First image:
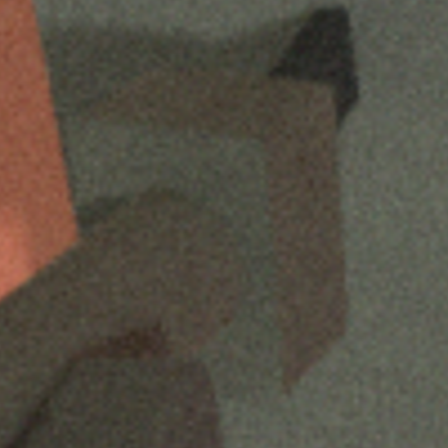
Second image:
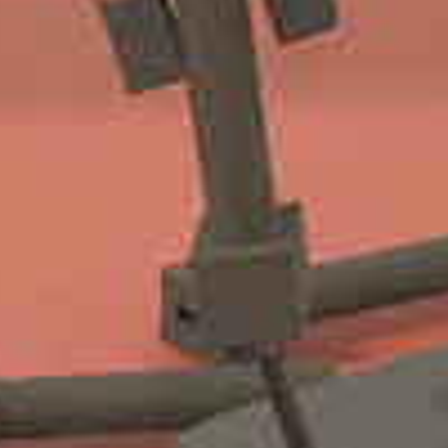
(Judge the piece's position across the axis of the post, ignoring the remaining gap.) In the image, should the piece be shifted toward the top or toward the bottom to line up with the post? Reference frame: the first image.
Toward the top
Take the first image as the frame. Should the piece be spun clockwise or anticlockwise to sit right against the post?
anticlockwise
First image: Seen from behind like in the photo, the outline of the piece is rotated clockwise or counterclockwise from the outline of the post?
clockwise
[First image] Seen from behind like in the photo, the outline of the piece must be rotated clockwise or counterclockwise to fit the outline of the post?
counterclockwise
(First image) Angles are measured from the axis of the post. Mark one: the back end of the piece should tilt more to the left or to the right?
right
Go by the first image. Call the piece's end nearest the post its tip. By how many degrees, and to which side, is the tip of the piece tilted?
10° to the right
